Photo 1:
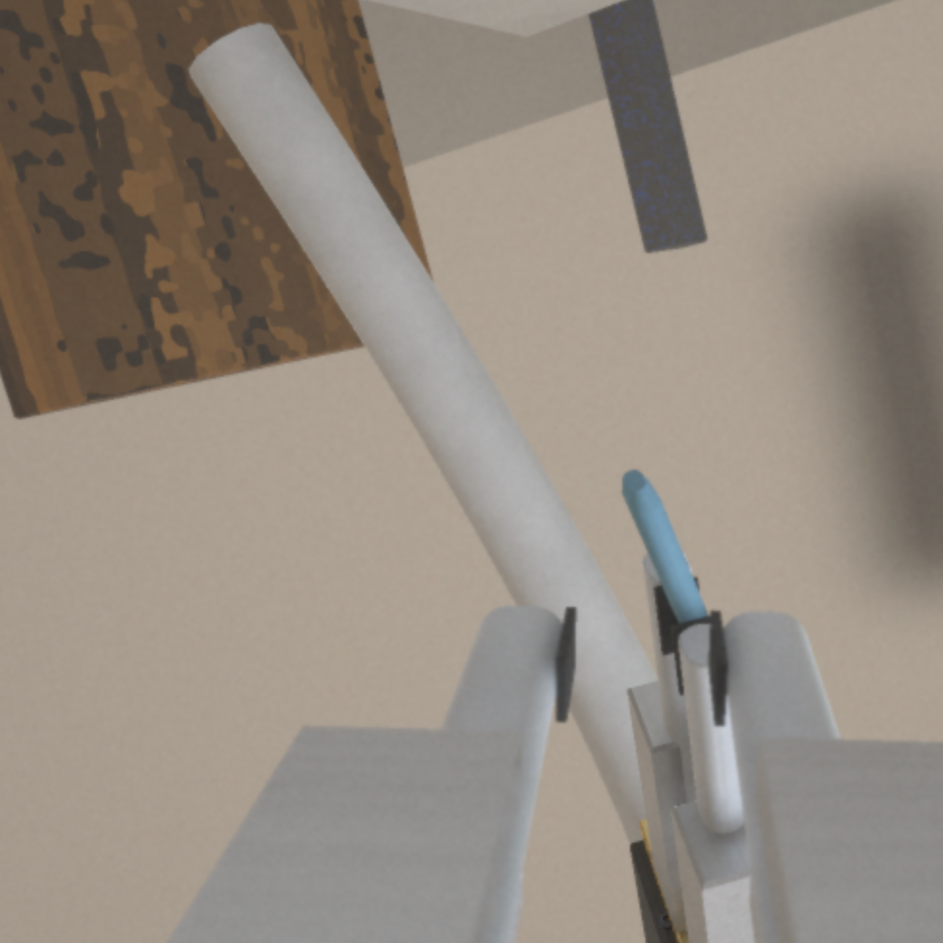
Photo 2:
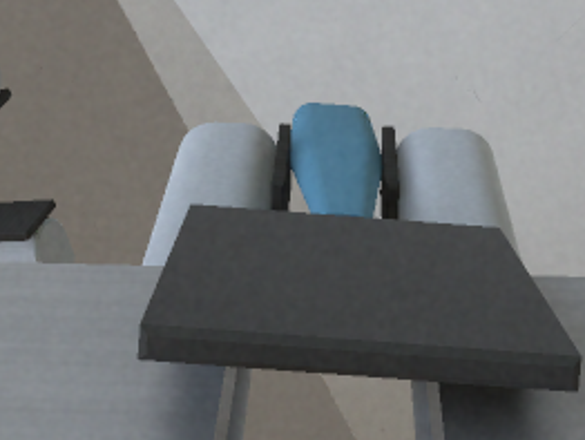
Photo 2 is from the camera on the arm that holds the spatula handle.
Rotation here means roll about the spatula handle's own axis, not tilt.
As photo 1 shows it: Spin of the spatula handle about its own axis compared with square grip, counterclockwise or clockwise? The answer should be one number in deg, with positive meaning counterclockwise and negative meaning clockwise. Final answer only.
+3

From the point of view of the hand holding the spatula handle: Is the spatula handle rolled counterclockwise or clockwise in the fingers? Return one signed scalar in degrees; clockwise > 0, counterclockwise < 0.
+3
